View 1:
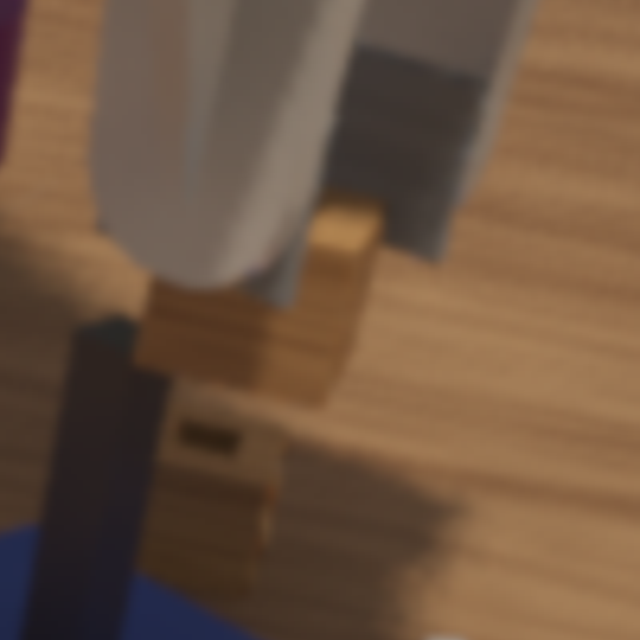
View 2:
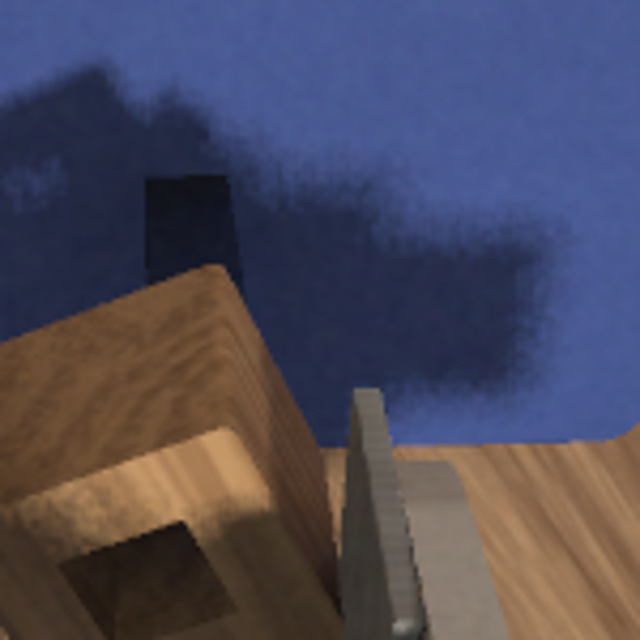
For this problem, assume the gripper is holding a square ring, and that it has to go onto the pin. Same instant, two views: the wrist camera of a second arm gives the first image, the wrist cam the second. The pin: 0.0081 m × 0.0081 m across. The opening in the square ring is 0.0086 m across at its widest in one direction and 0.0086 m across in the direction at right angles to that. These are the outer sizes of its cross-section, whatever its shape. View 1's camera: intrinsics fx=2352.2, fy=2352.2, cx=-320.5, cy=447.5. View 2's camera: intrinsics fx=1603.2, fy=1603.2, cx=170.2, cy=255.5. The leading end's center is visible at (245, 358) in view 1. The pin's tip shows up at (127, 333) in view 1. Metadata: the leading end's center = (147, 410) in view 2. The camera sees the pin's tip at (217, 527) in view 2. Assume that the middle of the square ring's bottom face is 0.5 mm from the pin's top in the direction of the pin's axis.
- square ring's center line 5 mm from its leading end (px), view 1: (254, 314)
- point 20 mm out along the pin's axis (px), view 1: (160, 155)
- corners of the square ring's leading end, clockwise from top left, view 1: (175, 309), (355, 352), (321, 413), (130, 365)
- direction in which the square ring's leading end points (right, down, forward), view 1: [-0.10, 0.90, 0.42]
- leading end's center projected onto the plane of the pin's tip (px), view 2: (147, 406)
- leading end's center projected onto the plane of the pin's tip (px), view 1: (244, 362)
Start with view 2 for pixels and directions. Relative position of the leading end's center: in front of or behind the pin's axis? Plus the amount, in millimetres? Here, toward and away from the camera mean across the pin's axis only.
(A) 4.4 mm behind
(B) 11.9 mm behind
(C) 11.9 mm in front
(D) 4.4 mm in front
C
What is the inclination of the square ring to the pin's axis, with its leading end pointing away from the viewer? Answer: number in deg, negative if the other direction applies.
-1
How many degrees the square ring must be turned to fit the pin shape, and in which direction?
25° clockwise
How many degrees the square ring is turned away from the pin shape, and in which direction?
25° counterclockwise
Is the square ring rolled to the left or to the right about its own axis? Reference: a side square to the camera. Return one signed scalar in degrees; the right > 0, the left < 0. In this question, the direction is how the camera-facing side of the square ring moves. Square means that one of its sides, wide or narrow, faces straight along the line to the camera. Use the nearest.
-25
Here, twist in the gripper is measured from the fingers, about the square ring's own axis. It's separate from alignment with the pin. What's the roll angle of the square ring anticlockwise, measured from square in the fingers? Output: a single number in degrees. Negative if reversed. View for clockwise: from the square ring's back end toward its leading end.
+25
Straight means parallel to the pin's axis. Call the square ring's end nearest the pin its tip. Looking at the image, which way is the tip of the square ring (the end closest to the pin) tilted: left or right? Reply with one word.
right
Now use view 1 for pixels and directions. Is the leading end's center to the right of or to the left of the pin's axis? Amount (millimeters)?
right, 12.5 mm
